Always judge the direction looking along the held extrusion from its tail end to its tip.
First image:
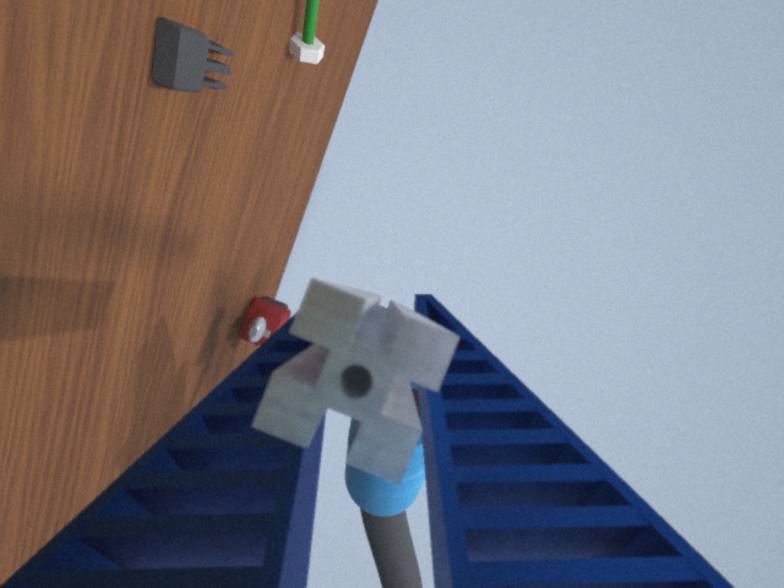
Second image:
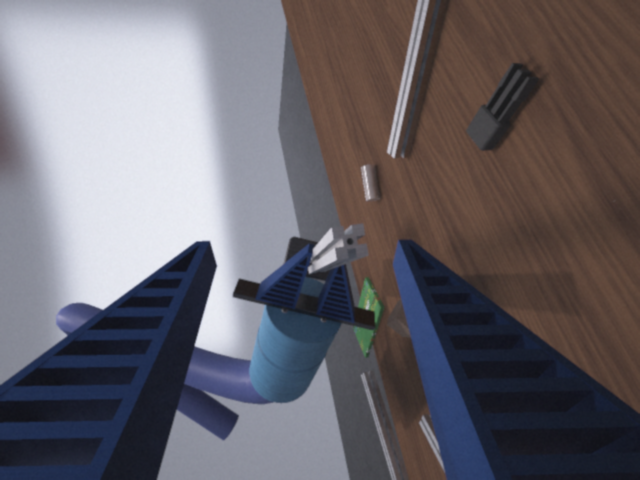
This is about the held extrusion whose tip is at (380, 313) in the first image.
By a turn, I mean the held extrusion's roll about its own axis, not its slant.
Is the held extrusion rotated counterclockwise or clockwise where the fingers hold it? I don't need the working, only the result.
clockwise
